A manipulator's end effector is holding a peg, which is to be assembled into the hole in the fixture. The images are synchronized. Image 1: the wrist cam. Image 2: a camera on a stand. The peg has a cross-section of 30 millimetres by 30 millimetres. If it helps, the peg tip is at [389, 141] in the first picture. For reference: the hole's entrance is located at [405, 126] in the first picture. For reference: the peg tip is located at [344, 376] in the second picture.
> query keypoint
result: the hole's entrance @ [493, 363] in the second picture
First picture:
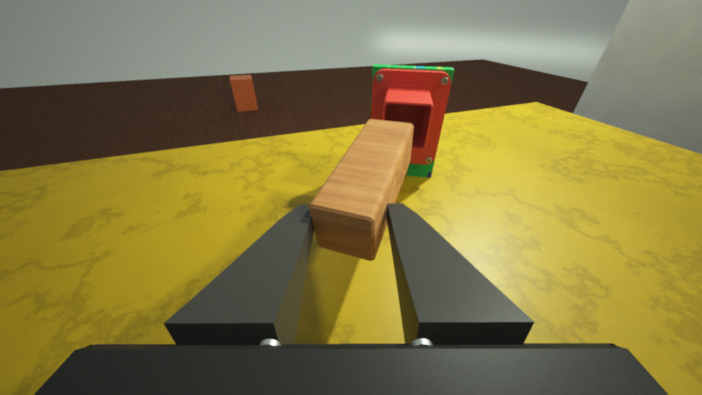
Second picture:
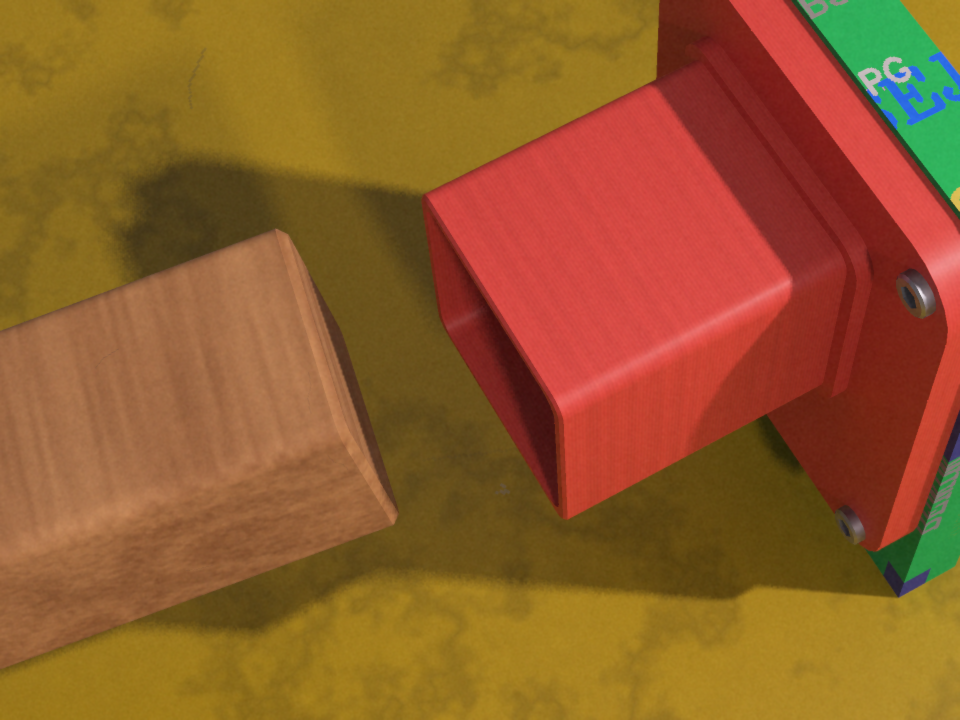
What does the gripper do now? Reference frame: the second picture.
Swing the peg's tail end 7° down in the image and 11° towards the camera, pivoting on its tip. Roll it 3° clockwise, as seen from its tail end. Shift the peg 6.7 mm down in the image and 8.5 mm towards the camera. Then guide it straight in.
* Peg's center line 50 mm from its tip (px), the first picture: [366, 187]
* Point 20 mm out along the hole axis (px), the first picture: [405, 138]
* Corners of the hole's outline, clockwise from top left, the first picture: [385, 103], [431, 106], [423, 148], [381, 145]
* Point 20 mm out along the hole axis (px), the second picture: [344, 439]
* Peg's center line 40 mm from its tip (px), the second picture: [38, 489]
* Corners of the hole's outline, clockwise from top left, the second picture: [424, 203], [554, 409], [559, 514], [442, 323]
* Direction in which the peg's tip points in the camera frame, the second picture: [0.94, -0.35, -0.03]
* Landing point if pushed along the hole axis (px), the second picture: [457, 319]
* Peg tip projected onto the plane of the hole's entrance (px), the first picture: [390, 132]
